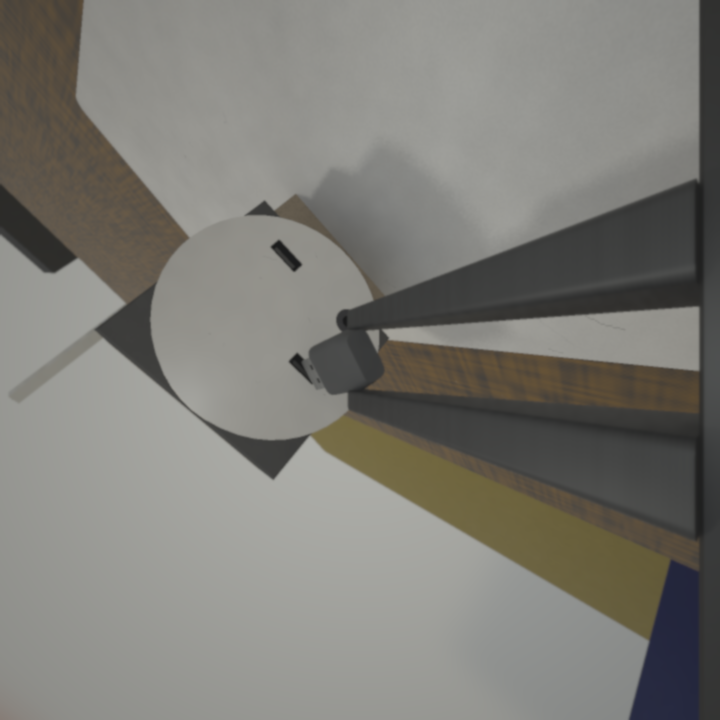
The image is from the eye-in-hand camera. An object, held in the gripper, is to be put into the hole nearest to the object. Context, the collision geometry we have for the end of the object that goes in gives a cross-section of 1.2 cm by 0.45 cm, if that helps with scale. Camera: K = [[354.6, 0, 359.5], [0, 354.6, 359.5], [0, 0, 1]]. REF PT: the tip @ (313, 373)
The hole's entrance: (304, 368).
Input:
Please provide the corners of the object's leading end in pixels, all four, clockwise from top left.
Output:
(300, 361), (310, 356), (325, 384), (316, 390)

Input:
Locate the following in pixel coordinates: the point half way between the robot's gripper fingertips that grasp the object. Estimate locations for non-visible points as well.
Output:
(356, 359)

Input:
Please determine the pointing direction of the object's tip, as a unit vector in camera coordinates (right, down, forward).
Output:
[-0.53, 0.17, 0.83]

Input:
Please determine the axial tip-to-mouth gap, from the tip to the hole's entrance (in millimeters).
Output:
2.1 mm

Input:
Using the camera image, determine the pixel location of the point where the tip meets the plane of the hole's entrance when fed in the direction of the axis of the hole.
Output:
(311, 373)

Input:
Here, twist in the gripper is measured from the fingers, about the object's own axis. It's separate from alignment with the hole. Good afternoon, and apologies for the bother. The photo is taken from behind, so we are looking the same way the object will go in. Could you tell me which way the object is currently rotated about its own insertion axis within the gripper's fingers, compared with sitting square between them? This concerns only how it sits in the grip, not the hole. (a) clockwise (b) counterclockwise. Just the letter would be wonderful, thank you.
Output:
b

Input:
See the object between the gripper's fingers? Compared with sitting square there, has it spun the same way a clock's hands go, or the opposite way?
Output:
It has spun the opposite way to a clock's hands, by 26°.

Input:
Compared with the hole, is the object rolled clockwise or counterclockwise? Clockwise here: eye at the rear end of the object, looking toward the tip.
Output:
Clockwise

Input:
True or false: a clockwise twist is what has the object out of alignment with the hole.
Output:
True

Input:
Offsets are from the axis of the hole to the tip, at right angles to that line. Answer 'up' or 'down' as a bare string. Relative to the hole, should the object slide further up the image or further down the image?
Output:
up

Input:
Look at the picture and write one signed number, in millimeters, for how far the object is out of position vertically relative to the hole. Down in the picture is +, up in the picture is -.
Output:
+2.5 mm

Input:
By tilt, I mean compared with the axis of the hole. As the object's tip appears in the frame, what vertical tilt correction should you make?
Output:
Tip tilted up

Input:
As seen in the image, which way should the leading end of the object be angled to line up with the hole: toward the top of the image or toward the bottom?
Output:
top

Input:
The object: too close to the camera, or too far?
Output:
Too far

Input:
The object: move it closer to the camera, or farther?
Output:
Closer

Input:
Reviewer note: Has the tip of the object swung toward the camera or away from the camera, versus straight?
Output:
The tip has swung 6° toward the camera.

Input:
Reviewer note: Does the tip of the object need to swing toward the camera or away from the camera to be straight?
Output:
The tip needs to swing 6° away from the camera.
